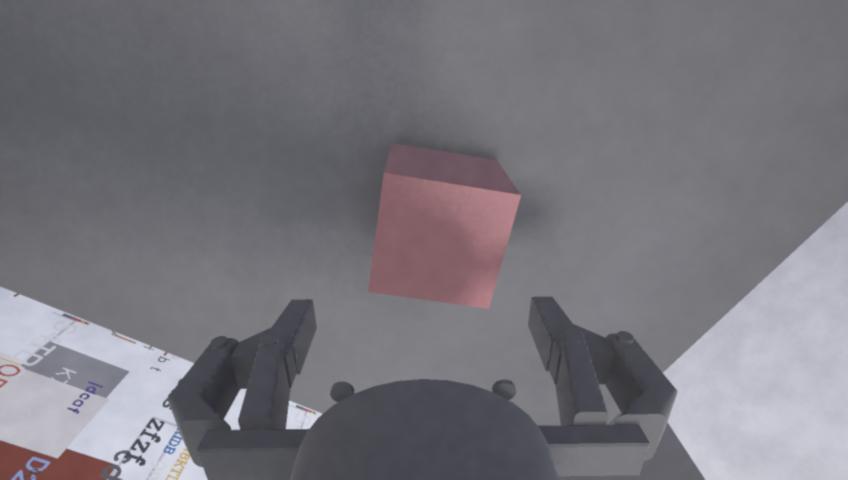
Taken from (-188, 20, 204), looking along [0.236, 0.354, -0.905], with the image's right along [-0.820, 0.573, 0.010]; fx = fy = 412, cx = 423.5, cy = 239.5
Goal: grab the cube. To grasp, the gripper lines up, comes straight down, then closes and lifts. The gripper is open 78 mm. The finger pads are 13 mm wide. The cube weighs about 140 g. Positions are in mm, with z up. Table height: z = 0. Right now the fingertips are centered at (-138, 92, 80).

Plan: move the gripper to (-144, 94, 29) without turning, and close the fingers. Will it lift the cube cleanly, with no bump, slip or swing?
Yes.

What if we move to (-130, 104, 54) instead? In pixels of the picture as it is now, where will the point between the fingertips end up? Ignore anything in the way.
(424, 305)

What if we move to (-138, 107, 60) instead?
(443, 310)
